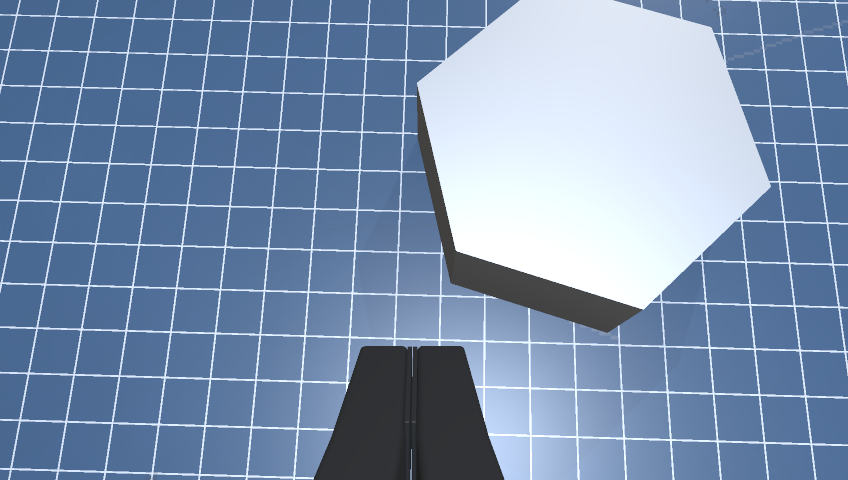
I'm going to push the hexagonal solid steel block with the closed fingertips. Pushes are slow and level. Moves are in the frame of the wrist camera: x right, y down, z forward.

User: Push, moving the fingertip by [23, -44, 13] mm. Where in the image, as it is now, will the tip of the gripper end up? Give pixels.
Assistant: [534, 133]

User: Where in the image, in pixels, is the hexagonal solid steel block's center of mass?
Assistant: [576, 160]

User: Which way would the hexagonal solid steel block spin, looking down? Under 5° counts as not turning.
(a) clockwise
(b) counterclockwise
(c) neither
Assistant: a
